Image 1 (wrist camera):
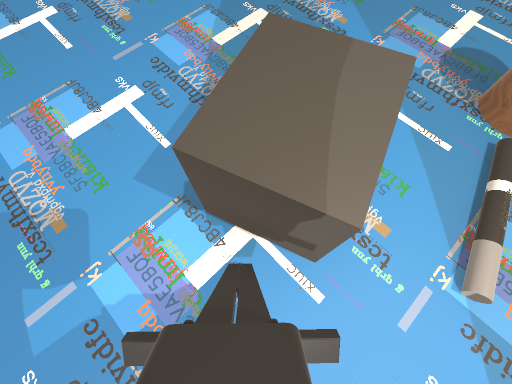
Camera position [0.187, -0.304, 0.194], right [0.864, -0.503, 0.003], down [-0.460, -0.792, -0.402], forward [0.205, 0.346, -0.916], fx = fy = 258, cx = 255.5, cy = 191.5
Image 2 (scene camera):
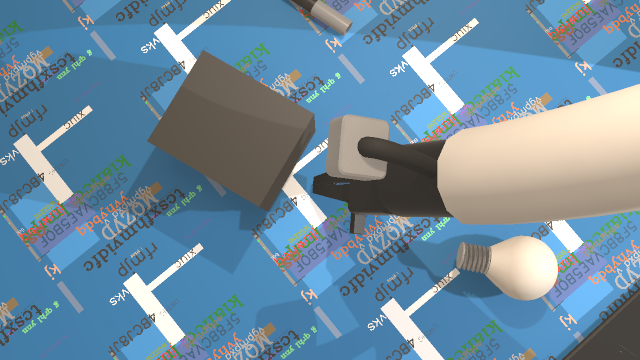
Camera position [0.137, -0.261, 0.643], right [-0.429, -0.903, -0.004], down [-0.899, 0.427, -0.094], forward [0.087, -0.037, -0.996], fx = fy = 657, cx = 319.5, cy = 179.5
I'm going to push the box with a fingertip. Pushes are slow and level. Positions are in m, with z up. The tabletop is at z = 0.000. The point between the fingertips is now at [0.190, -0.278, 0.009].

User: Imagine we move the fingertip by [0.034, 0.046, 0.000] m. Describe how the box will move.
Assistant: It slides, and turns clockwise by about 10° (seen from above).

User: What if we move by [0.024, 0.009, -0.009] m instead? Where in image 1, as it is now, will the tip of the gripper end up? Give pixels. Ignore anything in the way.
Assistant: [262, 241]
